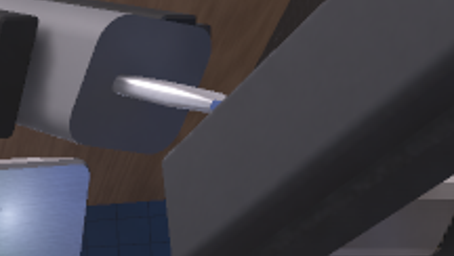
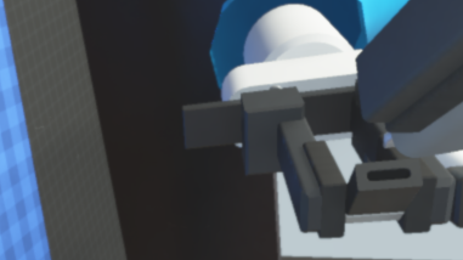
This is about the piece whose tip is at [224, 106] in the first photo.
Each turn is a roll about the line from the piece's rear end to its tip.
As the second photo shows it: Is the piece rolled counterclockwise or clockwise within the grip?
Counterclockwise

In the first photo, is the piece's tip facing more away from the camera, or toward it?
Toward
